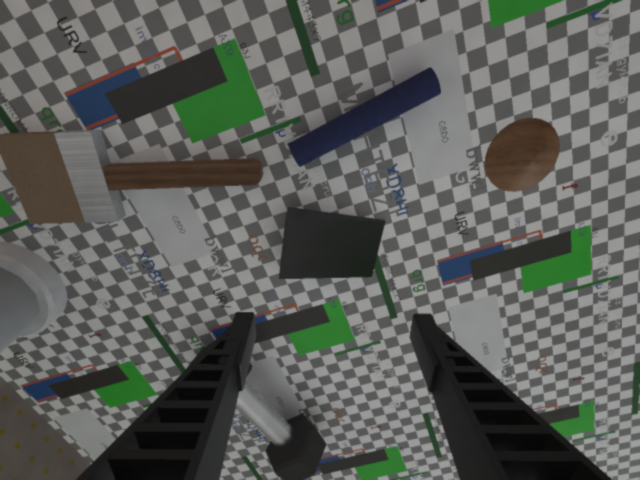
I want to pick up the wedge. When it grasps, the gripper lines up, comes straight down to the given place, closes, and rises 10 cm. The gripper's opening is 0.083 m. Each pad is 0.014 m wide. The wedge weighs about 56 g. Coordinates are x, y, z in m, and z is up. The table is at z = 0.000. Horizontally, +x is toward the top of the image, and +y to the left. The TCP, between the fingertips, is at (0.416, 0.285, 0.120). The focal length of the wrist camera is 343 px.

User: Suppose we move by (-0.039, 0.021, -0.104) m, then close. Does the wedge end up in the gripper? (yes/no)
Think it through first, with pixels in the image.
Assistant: Open fingertips: (254, 282) and (351, 283)
Their height above the table: 0.016 m
Way in: clear.
The fingers overlap it by 0.005 m from their tips.
They meet a corner or a slope.
That's too steep for friction to hold.
Answer: no

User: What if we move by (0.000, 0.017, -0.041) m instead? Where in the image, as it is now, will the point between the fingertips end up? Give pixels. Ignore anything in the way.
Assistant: (305, 283)

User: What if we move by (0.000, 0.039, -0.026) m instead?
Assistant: (267, 297)

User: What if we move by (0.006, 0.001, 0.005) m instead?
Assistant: (332, 321)

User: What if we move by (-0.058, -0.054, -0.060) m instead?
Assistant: (399, 334)
